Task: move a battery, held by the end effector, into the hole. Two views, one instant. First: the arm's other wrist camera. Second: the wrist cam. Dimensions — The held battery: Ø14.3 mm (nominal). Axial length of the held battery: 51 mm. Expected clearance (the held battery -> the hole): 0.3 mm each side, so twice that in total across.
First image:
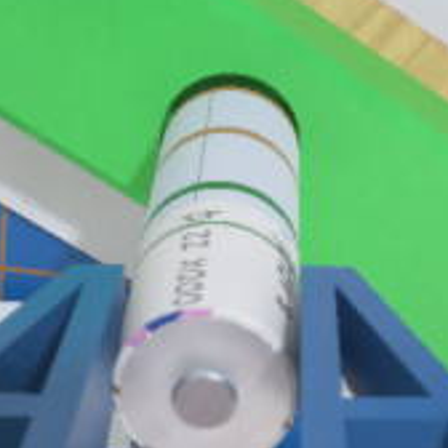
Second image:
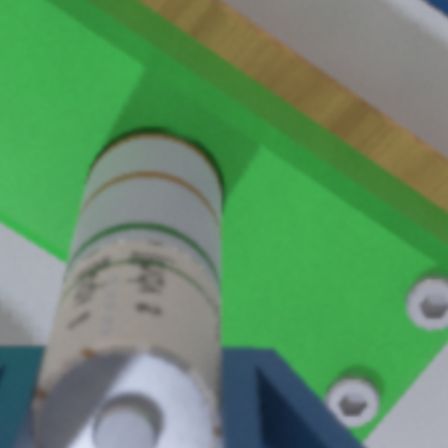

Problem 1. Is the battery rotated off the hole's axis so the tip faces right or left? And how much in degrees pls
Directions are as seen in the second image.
0 degrees
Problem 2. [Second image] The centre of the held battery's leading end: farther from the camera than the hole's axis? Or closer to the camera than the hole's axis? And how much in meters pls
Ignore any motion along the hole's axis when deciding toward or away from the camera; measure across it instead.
closer, 0.0003 m
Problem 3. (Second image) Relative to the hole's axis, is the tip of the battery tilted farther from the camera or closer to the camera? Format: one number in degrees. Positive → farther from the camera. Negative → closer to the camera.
0
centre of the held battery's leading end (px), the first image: [230, 150]
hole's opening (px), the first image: [230, 140]
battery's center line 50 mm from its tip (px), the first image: [205, 393]
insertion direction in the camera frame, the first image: [0.00, -0.44, 0.90]
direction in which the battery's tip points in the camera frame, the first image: [0.00, -0.43, 0.90]
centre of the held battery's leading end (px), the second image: [153, 198]
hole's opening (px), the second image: [155, 193]
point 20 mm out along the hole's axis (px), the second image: [147, 266]
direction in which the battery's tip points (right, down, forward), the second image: [0.01, -0.43, 0.90]
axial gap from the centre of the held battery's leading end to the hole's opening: 0.0021 m
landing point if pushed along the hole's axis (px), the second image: [154, 191]
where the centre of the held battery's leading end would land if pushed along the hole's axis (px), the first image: [231, 142]
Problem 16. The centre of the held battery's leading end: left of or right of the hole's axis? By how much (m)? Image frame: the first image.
right, 0.0002 m
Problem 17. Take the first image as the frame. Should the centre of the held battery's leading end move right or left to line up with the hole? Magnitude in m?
left, 0.0002 m
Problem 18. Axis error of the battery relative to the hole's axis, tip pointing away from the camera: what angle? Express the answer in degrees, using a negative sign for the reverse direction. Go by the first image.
0
